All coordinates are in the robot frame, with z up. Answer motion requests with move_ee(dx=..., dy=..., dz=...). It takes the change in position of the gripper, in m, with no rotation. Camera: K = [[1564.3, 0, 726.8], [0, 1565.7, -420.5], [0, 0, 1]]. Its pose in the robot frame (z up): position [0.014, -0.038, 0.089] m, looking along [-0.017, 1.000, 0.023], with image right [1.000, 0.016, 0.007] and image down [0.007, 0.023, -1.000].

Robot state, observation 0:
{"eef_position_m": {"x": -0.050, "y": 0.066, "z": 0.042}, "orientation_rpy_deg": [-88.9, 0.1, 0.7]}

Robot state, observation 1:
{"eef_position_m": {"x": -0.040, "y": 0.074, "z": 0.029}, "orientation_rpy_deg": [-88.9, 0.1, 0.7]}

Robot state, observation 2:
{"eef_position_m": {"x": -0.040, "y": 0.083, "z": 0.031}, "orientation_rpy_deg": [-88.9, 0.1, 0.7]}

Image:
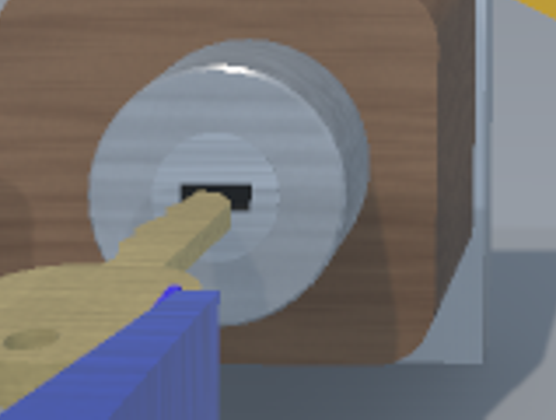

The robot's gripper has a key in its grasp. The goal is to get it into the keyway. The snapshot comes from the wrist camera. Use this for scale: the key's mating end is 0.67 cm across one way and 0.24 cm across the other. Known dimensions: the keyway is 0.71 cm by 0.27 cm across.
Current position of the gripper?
{"x": -0.040, "y": 0.083, "z": 0.031}

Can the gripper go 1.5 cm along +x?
move_ee(dx=0.015, dy=0.000, dz=0.000)

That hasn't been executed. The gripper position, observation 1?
{"x": -0.040, "y": 0.074, "z": 0.029}

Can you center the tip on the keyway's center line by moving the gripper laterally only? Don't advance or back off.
move_ee(dx=0.000, dy=0.000, dz=0.000)
